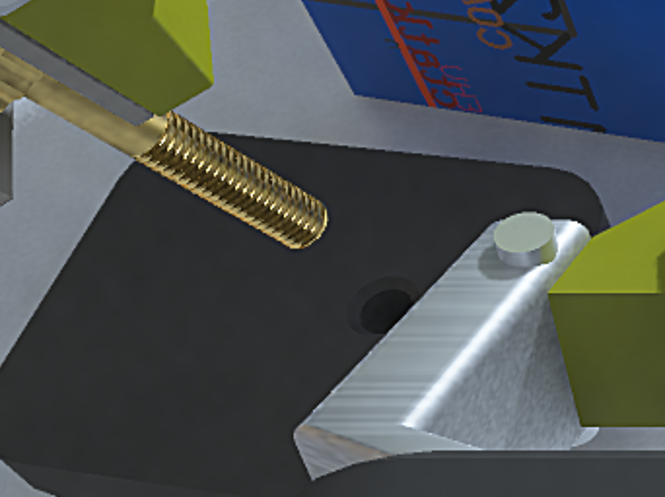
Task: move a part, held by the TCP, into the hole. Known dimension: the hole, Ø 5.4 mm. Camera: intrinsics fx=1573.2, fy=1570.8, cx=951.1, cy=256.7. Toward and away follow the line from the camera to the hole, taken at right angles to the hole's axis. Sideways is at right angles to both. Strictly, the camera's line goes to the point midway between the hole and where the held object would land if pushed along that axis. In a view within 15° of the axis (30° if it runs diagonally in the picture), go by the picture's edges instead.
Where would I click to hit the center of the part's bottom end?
(307, 225)

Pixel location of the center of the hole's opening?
(383, 306)

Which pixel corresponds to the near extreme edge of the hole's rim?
(394, 323)

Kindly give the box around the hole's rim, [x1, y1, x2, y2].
[356, 283, 410, 328]

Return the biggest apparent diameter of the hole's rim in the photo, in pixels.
57 px

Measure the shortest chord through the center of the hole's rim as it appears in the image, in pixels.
41 px

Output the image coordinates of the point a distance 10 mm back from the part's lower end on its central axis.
(222, 175)

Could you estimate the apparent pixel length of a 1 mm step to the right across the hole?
10.7

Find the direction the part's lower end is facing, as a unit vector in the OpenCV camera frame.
[0.37, 0.40, 0.84]

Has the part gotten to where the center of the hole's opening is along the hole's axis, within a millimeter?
no

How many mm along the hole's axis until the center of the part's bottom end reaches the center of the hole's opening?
15.4 mm

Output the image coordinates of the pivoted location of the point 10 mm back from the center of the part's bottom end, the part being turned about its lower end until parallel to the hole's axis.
(259, 153)

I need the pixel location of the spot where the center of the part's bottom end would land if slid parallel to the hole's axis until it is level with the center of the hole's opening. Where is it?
(370, 320)

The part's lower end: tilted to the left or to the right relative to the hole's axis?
right

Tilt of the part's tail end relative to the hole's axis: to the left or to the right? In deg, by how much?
left, 20.1°

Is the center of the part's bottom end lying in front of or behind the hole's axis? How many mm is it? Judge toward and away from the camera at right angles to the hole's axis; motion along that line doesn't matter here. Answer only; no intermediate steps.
in front, 0.8 mm

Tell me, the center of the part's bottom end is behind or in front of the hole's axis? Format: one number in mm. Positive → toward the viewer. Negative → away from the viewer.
+0.8

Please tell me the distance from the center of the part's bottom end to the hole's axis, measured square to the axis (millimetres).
1.9 mm
